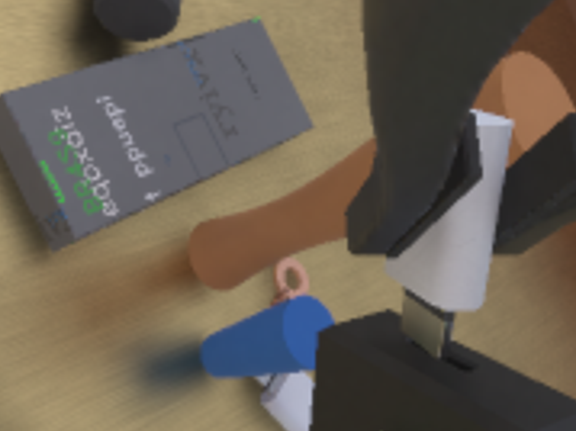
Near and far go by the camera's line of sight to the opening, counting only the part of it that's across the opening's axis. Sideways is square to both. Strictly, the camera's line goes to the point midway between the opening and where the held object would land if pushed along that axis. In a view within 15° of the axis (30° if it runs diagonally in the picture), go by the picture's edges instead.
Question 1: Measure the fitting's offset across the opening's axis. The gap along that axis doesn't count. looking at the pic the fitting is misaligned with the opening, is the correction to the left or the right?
to the right
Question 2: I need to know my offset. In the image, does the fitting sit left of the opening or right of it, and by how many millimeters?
Left of it, 3.1 mm
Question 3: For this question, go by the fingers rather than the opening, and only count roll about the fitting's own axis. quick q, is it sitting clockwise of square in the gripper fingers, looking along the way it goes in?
no
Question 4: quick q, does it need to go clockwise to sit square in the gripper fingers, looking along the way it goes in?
yes
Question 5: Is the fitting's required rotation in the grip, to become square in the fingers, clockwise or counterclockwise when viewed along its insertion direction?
Clockwise
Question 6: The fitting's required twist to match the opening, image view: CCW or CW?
CCW
